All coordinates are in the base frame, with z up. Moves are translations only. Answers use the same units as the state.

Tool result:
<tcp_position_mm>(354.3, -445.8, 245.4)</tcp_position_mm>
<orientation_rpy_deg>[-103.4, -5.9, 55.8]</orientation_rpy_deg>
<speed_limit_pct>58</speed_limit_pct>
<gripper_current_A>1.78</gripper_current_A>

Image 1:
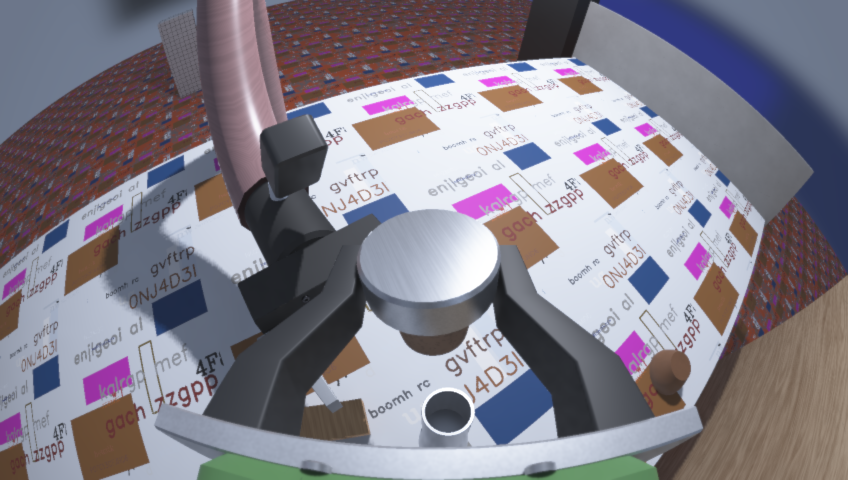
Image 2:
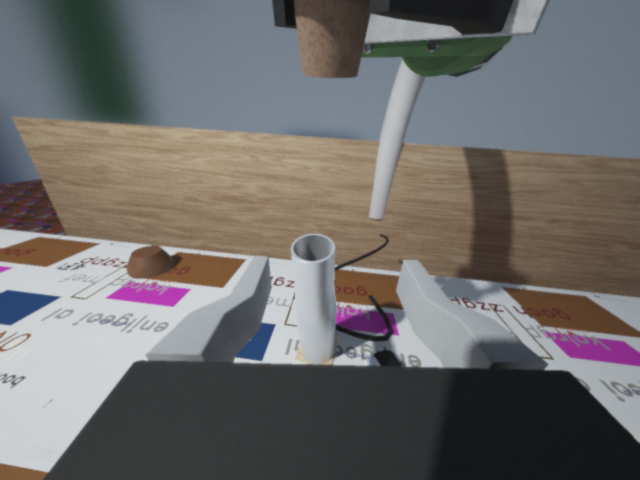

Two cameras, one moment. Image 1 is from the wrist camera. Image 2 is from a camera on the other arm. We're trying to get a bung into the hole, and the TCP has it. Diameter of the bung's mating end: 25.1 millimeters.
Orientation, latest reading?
[-103.4, -5.9, 55.8]
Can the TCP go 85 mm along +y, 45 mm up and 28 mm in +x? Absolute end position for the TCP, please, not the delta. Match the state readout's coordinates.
(382.3, -360.8, 290.4)
